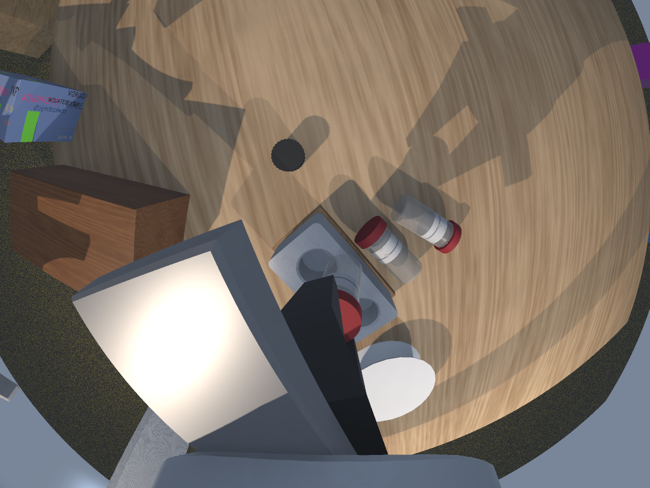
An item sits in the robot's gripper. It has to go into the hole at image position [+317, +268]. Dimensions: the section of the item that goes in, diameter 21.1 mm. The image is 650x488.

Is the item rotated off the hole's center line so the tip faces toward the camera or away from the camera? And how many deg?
1 degree toward

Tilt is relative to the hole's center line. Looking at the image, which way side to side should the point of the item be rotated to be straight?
Left

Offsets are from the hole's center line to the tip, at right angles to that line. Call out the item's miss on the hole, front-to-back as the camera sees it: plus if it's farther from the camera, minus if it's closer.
-5.4 mm

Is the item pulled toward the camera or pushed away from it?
pulled

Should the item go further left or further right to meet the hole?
left

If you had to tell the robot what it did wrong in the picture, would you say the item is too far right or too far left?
I'd say it's too far right.

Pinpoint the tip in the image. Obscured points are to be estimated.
(344, 269)

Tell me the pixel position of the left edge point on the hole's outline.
(298, 268)

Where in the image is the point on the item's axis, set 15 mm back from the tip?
(341, 281)

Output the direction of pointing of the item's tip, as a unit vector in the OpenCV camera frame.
[0.19, -0.36, 0.91]

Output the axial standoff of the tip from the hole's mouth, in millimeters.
12.2

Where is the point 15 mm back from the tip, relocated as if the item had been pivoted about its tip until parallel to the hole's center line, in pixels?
(345, 281)

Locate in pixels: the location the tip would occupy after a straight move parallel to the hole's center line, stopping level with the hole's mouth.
(343, 261)
